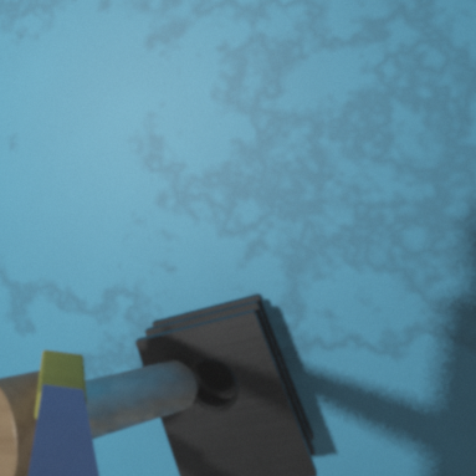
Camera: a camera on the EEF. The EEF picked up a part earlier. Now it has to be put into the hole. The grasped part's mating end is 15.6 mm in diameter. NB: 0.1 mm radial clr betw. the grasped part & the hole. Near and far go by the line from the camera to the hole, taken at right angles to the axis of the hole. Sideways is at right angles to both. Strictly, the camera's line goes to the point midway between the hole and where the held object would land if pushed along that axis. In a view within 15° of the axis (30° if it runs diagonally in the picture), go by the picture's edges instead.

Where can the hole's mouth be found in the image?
(212, 385)

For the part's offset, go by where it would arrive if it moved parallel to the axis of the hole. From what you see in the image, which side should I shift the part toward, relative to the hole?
The right

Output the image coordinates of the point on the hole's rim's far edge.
(204, 404)

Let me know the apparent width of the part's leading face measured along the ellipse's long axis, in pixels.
15

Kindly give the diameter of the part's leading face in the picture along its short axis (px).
10

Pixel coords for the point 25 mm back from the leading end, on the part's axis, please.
(146, 393)

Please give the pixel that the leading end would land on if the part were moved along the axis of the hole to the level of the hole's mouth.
(195, 378)

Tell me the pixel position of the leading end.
(194, 379)

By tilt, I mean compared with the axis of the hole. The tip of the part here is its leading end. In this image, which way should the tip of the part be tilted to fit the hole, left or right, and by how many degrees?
Left, 28 degrees

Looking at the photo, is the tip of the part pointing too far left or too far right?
It's pointing too far right.

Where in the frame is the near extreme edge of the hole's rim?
(220, 365)
